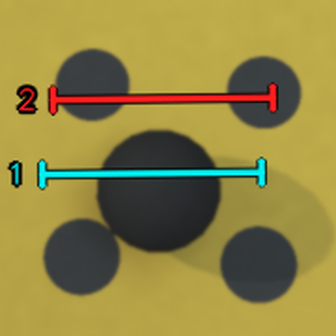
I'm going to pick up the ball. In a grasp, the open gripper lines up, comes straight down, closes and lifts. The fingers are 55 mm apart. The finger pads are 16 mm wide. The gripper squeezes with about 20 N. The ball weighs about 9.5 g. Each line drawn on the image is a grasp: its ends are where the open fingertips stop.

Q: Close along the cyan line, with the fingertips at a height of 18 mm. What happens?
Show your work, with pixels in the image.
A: Open fingertips: [42, 174] and [261, 172]
Way in: clear.
The fingers overlap it by 13 mm from their tips.
Width at the pads: 29 mm
Once gripped, the pads press on it about 10° from head-on.
Weight: about 9.5 g
Center of mass: [158, 190], 4 mm horizontally from the middle of where it's gripped
The pads can hold that.
Answer: It's held firmly, and lifts cleanly.
